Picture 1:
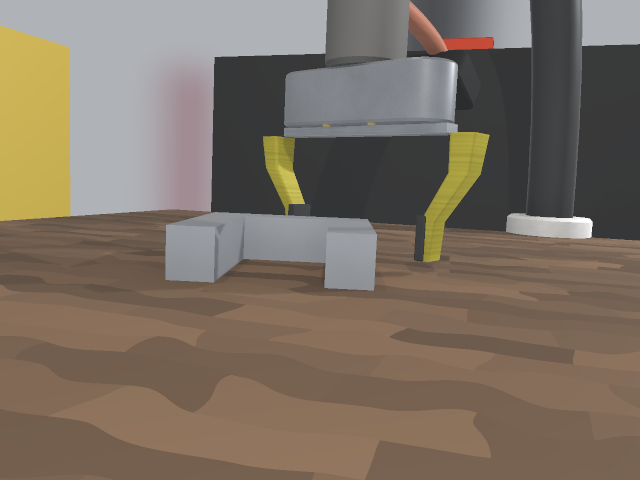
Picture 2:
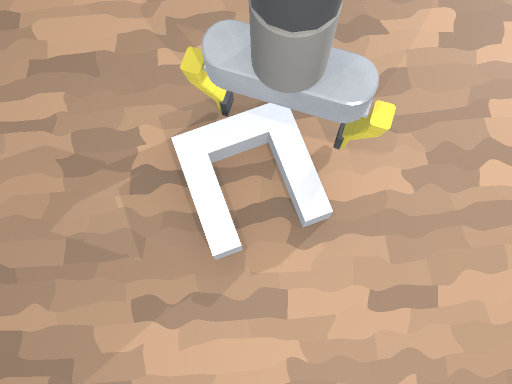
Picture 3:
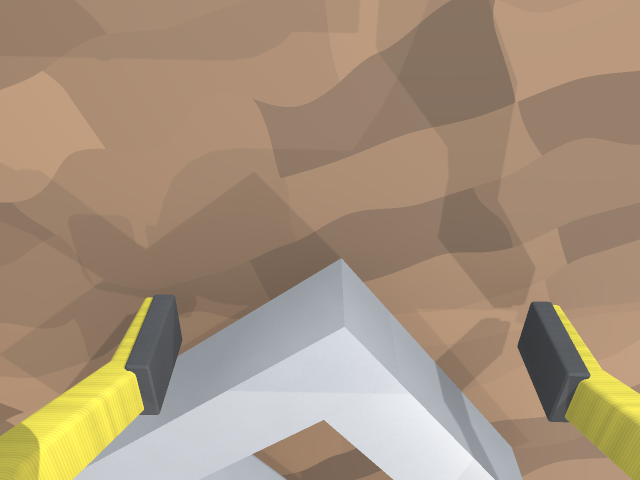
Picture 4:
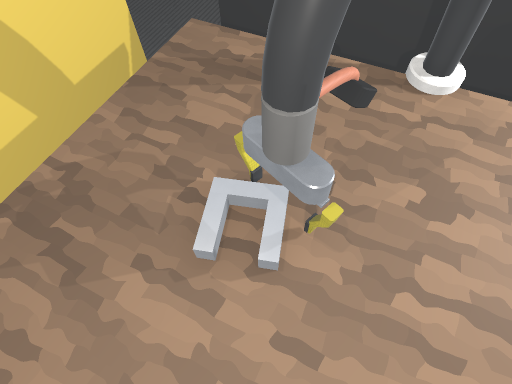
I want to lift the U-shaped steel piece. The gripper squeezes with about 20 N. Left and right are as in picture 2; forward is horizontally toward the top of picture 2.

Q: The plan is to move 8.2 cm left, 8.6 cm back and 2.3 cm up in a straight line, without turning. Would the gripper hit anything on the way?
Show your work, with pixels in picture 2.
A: Path of the gripper's tip: (282, 123) to (180, 216)
Height above the table: 0.8 cm to 3.1 cm
After 2.1 cm, a finger hits the U-shaped steel piece at (208, 124).
Answer: Yes
